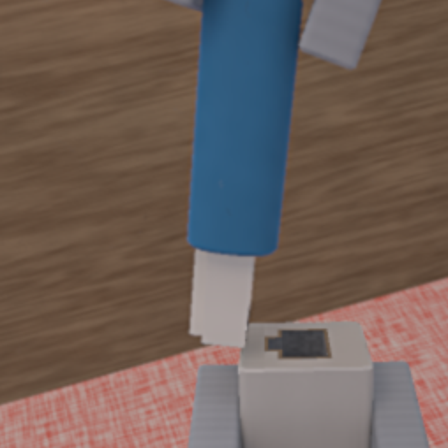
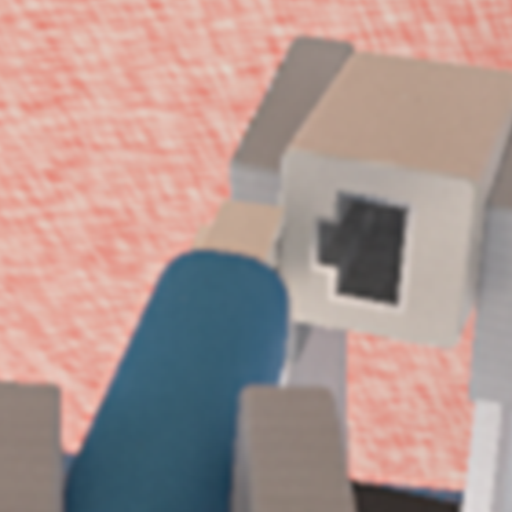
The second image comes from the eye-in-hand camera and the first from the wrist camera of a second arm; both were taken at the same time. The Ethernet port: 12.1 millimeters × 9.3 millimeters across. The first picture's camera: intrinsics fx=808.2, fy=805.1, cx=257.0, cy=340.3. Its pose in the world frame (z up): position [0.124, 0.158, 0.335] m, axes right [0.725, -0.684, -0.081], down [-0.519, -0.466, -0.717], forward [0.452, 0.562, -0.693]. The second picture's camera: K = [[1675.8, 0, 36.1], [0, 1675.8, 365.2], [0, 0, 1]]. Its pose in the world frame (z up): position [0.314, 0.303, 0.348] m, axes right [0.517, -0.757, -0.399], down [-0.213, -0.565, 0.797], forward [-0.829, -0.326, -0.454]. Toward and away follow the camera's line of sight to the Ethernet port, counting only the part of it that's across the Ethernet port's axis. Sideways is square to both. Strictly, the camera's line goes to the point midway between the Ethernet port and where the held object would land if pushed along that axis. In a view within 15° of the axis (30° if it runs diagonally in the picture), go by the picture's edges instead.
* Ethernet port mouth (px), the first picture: [303, 343]
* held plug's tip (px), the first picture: [225, 333]
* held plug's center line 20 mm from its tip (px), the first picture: [236, 209]
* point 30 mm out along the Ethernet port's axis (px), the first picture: [302, 154]
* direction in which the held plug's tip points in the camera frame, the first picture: [-0.09, 0.93, 0.35]
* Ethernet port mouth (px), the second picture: [370, 252]
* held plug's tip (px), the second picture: [250, 250]
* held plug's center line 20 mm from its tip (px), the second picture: [211, 349]
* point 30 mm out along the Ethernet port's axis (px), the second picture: [288, 407]
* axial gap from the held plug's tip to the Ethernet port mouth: 2.3 mm
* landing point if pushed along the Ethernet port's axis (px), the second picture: [257, 239]
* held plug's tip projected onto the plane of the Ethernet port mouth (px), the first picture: [226, 347]
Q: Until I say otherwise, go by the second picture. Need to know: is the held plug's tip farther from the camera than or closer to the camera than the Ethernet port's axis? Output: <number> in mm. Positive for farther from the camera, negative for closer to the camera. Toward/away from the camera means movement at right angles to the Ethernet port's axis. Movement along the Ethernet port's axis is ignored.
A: 5.7
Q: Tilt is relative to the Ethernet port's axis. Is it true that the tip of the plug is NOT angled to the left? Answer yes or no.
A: no
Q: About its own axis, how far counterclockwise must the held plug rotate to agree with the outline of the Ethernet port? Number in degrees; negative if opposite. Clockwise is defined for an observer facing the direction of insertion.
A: 1
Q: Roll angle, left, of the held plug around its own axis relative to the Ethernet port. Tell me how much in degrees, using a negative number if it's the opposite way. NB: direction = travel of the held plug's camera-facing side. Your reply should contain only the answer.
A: -1
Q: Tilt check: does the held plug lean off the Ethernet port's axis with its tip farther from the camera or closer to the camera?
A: farther
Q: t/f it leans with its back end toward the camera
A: true
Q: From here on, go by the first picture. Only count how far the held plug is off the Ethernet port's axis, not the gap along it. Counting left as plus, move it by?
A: -12.4 mm
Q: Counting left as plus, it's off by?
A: 12.4 mm
